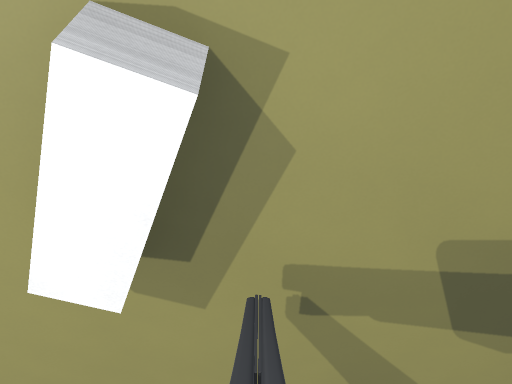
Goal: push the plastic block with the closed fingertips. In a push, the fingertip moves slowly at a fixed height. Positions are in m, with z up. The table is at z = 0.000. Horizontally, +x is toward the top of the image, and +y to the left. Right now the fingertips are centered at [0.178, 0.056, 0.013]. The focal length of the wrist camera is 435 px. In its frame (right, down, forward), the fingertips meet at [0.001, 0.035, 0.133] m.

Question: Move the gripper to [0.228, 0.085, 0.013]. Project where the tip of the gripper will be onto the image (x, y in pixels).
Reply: [135, 178]

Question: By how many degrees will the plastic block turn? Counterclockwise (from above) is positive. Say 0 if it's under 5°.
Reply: 18

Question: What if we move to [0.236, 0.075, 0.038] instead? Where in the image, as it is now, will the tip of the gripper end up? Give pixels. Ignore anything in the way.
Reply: [152, 236]

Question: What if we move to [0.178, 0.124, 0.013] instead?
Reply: [38, 305]
